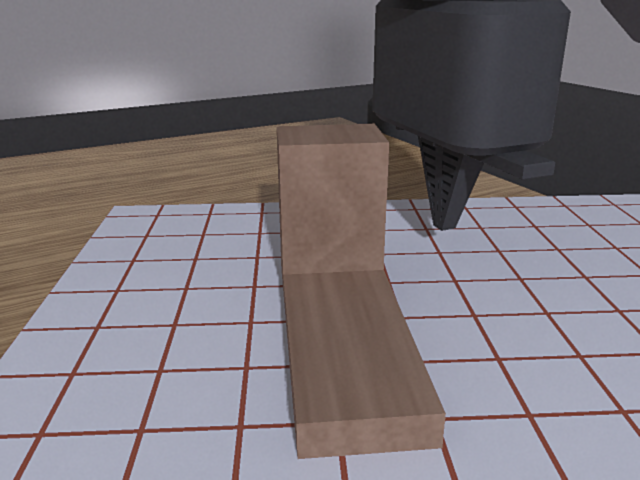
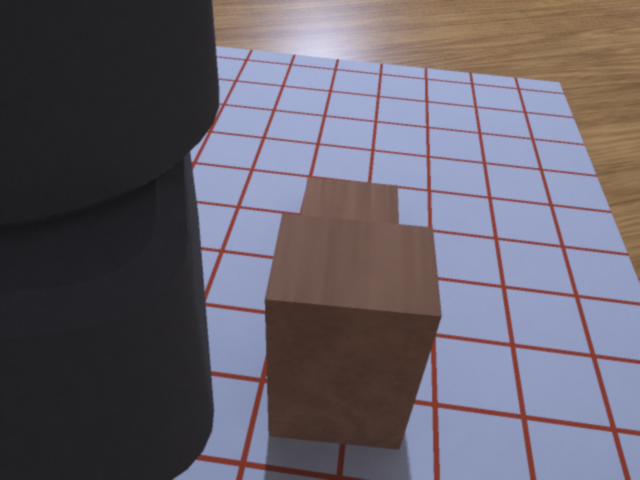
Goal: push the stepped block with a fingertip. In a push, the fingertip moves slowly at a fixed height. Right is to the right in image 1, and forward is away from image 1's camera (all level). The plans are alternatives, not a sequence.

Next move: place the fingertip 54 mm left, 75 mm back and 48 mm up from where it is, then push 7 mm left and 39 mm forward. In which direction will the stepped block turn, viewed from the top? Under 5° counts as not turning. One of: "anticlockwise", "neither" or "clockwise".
neither

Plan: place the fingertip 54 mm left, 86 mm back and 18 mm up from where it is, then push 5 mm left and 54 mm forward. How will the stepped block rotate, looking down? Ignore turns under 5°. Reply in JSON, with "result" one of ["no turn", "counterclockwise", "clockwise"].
{"result": "no turn"}

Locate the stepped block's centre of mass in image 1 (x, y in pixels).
[335, 253]
